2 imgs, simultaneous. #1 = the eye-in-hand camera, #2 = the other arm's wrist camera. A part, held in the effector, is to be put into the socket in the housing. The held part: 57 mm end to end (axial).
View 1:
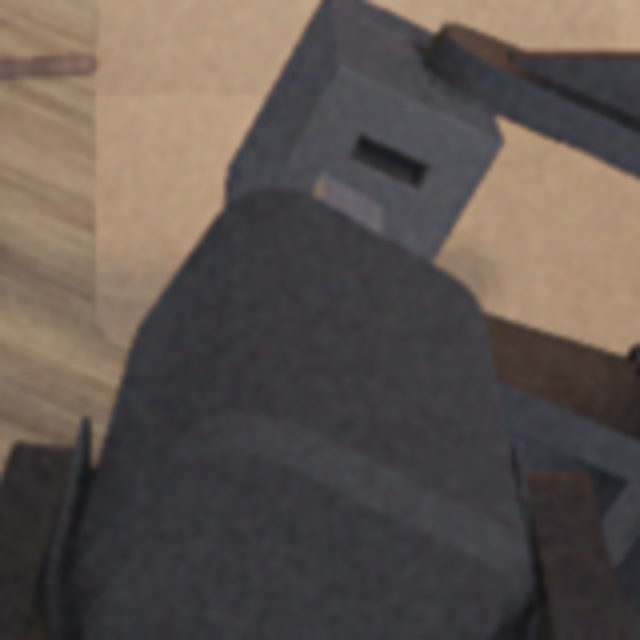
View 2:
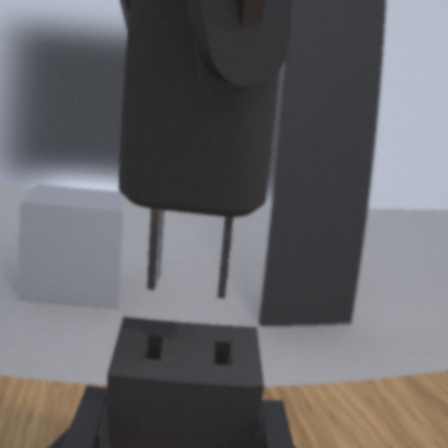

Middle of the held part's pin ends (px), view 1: (311, 245)
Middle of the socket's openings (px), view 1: (359, 214)
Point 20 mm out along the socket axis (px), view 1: (369, 306)
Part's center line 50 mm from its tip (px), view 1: (295, 558)
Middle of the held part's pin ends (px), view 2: (187, 287)
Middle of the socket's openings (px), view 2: (188, 349)
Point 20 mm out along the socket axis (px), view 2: (195, 254)
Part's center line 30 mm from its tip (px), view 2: (200, 128)
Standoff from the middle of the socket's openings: 0.0104 m
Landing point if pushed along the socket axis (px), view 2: (184, 333)
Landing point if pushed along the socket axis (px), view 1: (310, 200)
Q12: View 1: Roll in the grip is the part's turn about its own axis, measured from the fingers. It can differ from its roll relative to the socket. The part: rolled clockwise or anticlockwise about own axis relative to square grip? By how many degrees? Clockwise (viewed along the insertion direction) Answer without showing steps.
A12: Clockwise, 29.4°
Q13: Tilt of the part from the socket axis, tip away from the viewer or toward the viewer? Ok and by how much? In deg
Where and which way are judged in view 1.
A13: Away, 1.3°
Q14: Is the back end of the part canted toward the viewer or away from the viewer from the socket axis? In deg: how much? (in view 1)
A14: Toward, 1.3°
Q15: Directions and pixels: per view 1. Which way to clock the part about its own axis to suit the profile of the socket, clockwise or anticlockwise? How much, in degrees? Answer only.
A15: Anticlockwise, 4.7°
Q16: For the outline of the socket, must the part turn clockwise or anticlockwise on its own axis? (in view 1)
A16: Anticlockwise
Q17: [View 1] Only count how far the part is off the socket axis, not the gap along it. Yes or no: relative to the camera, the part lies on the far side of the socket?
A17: No
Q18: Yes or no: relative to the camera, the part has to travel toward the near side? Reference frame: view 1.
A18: No
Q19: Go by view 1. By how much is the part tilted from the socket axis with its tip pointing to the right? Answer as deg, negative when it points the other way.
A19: 2.0
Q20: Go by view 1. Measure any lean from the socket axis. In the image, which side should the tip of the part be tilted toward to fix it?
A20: Left
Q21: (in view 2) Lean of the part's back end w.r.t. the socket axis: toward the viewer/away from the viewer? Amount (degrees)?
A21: Away, 2.4°
